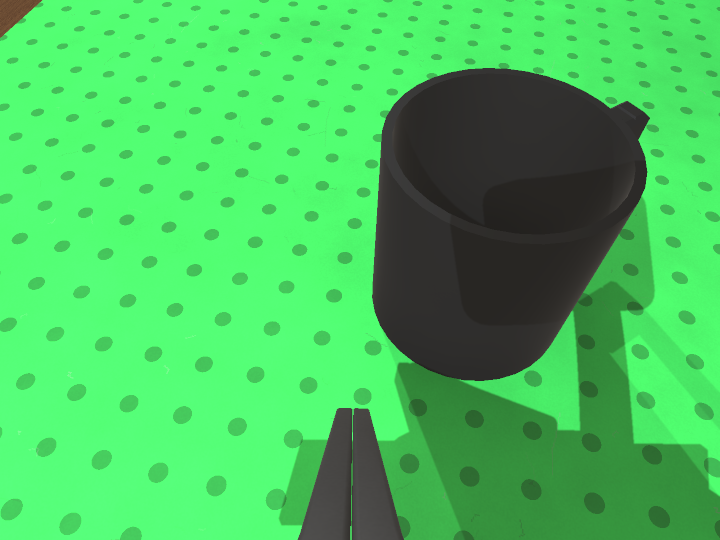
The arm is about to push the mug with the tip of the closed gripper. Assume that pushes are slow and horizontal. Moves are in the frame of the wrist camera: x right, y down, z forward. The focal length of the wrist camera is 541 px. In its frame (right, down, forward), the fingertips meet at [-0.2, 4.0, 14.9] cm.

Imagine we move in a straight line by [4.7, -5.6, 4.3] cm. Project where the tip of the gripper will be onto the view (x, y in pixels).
[486, 225]

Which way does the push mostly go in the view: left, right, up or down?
up

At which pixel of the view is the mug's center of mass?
[492, 237]

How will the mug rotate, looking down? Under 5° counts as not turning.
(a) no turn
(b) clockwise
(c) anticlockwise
a

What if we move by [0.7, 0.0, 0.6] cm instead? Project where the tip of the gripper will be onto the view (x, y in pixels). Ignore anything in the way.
[378, 410]

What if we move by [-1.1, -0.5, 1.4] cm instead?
[317, 387]
